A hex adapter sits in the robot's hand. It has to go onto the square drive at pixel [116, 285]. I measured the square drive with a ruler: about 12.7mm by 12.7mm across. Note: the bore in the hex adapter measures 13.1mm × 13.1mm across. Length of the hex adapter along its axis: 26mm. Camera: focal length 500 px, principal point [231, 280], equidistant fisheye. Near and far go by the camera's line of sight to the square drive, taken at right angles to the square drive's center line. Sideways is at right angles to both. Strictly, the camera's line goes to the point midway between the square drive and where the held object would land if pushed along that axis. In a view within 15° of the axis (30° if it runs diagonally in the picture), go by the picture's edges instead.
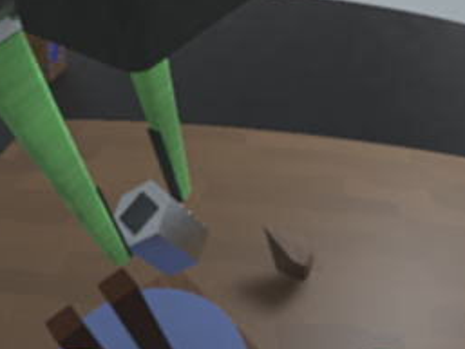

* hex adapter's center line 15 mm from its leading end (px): [157, 227]
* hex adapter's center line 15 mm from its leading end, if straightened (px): [169, 217]
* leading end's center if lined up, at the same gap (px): [112, 278]
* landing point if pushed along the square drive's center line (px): [182, 251]
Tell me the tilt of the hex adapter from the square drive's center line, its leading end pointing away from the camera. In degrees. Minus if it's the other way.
3
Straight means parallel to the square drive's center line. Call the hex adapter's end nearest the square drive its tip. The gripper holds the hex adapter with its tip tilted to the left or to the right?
The tip is tilted to the right.
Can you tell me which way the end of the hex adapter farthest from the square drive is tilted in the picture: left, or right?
Left
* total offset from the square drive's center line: 2.87 cm
